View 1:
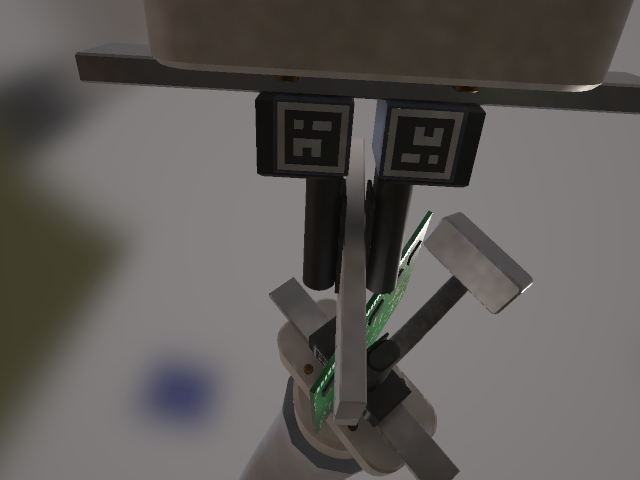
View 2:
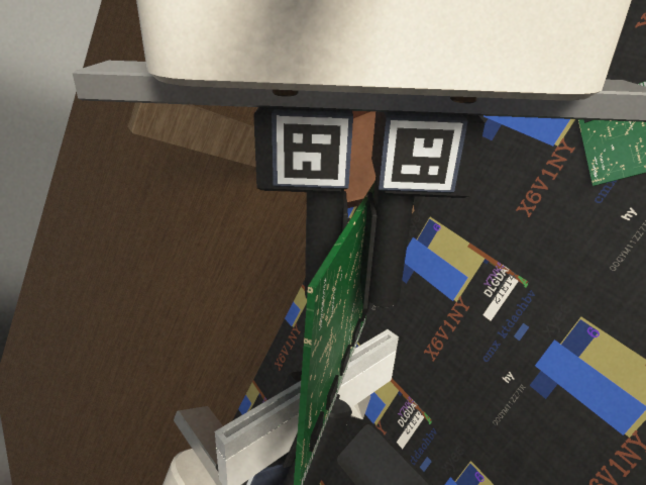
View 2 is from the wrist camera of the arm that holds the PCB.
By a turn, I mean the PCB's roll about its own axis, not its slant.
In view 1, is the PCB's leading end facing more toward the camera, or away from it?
Toward
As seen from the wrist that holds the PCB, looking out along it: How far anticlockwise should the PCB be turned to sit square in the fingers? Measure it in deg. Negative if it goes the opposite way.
+17
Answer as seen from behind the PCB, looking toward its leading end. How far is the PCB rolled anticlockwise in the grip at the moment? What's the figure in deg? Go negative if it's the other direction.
-17
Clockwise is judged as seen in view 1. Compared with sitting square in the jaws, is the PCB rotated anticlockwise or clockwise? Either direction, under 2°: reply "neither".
Anticlockwise
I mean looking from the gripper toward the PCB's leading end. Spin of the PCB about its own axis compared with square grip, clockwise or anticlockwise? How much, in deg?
Clockwise, 17°
